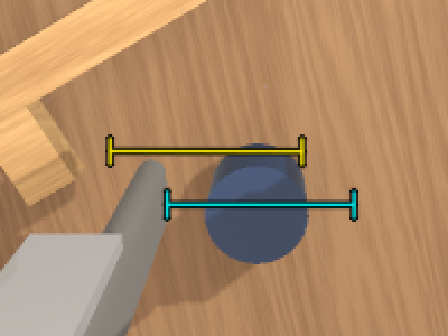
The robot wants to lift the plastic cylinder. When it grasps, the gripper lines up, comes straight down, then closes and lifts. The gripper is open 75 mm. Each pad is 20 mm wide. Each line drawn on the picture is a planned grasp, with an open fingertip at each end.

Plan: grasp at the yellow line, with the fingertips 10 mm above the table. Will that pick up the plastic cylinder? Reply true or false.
false
